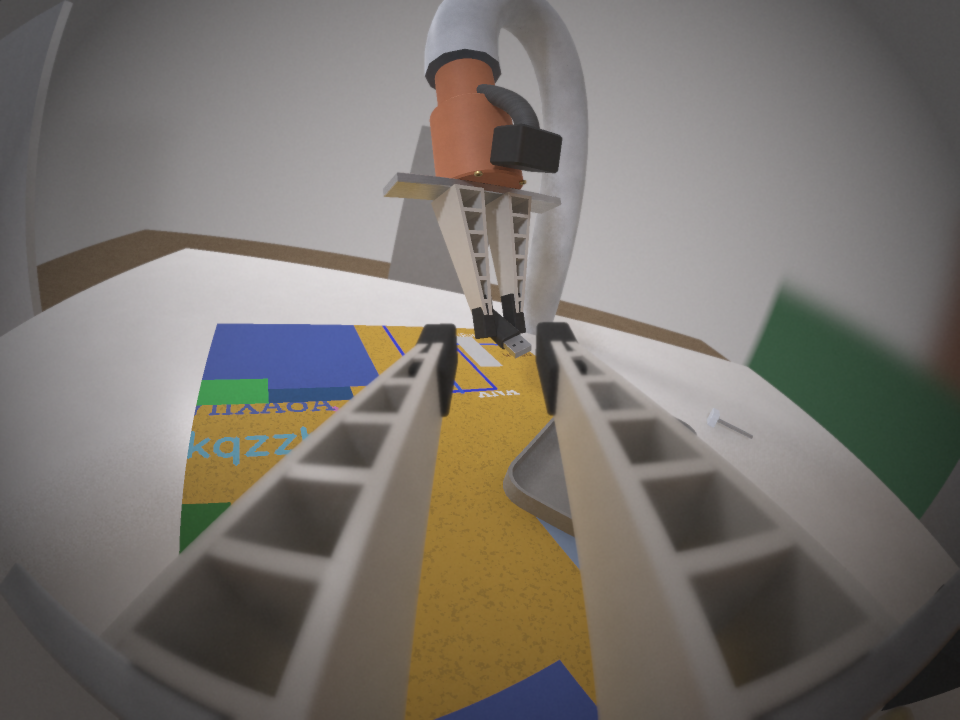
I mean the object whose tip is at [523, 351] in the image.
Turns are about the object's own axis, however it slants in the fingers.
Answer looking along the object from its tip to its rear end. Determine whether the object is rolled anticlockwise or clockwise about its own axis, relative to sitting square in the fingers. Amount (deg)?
Anticlockwise, 20°

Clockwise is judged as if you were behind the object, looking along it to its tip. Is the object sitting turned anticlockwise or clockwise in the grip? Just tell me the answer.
Clockwise
